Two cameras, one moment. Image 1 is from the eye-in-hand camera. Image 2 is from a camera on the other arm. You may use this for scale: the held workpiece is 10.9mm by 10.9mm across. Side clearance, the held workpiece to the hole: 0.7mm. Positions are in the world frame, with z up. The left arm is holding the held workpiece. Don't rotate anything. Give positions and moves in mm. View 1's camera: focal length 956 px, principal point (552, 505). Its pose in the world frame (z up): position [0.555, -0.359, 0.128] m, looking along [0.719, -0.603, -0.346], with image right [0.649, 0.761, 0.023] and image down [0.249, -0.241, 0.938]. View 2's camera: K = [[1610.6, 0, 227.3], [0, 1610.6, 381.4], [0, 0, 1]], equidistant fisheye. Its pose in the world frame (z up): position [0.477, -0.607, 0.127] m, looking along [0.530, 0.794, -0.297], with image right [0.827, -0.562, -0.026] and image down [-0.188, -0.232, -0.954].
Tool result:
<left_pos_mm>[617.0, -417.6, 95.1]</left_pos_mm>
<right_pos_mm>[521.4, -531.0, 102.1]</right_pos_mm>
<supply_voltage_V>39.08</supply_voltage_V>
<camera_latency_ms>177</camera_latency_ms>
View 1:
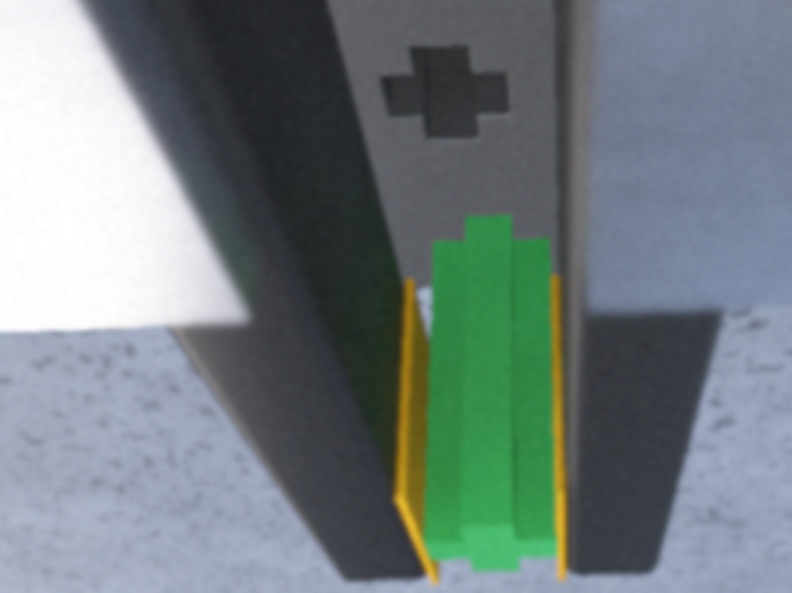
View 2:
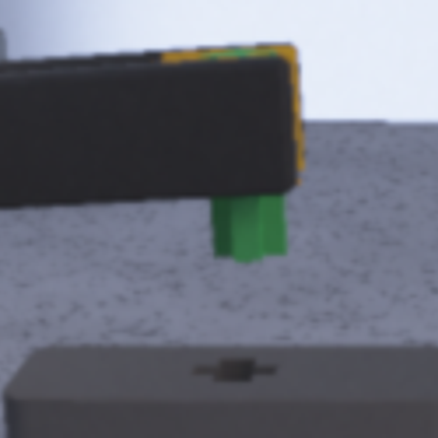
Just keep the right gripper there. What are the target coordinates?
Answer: [521.4, -531.0, 102.1]
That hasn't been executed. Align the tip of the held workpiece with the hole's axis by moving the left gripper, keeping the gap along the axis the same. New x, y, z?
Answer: [612.3, -419.4, 95.1]
